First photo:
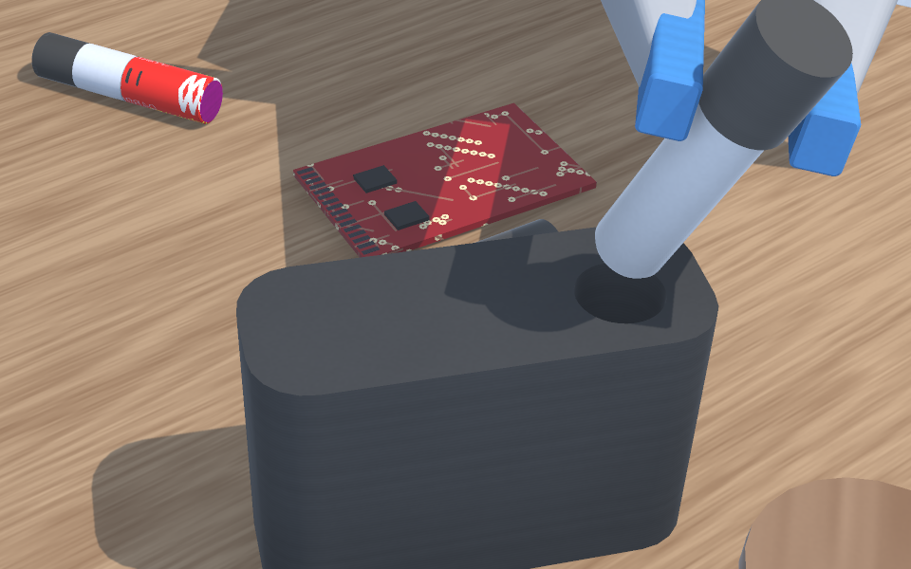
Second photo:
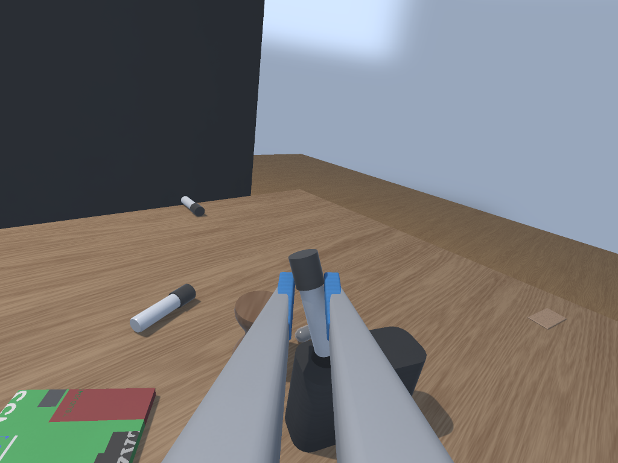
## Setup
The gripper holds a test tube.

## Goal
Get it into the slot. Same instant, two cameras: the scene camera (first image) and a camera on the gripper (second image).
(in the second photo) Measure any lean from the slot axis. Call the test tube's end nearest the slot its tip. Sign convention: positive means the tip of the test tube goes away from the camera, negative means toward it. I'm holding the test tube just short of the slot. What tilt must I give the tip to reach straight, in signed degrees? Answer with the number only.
8

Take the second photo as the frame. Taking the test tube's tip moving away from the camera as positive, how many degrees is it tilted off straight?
-8°

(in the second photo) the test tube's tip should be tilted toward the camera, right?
no

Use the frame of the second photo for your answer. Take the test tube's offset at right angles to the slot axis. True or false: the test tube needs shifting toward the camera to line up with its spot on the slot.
False

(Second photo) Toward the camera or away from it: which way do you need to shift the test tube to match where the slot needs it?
Away

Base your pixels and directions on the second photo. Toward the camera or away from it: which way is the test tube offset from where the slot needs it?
Toward

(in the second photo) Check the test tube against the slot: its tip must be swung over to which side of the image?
Left

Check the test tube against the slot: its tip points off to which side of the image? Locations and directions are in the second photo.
Right
